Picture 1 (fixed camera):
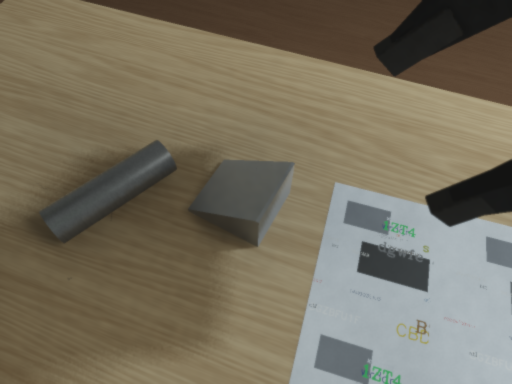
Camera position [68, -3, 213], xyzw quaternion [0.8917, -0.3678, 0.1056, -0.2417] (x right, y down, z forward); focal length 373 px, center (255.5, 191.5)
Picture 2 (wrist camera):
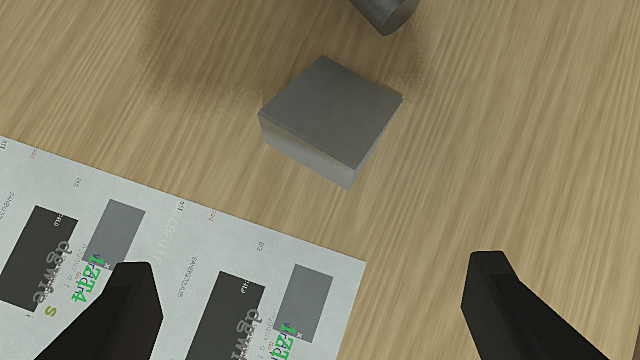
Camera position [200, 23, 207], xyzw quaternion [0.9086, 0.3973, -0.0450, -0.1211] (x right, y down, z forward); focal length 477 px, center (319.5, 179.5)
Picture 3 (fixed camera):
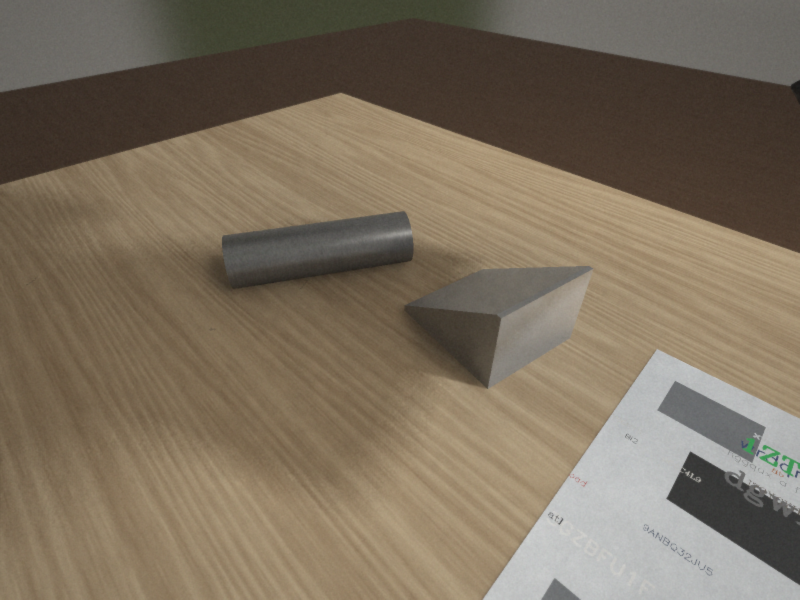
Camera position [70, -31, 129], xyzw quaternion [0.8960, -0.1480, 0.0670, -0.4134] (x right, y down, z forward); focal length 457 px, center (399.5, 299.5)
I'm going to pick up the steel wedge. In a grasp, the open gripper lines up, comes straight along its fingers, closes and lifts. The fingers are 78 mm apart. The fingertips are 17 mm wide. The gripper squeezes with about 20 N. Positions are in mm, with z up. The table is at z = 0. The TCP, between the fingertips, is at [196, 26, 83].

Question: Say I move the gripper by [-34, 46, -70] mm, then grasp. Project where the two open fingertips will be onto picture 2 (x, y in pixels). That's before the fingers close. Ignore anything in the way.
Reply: [245, 160] and [427, 155]

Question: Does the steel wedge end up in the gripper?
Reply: No.

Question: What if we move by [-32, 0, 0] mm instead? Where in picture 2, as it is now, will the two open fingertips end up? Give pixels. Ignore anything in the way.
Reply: [83, 200] and [377, 192]

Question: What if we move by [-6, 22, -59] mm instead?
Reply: [243, 243] and [445, 237]

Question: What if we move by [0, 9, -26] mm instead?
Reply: [206, 273] and [457, 265]

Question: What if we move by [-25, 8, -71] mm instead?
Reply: [189, 236] and [379, 230]
